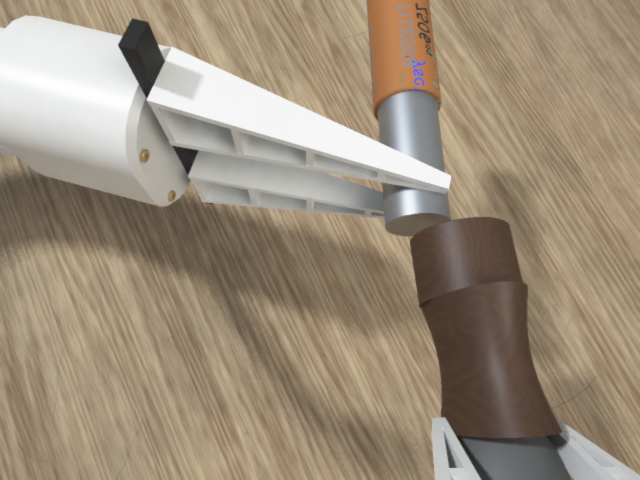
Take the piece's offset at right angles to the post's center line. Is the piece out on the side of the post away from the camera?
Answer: No

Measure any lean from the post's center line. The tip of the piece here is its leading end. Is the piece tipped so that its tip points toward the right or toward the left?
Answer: Its tip points toward the left.

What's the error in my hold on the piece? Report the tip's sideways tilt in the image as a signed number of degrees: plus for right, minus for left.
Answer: -3°

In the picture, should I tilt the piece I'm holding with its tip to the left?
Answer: No

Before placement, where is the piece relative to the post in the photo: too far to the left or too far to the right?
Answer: It's too far to the right.
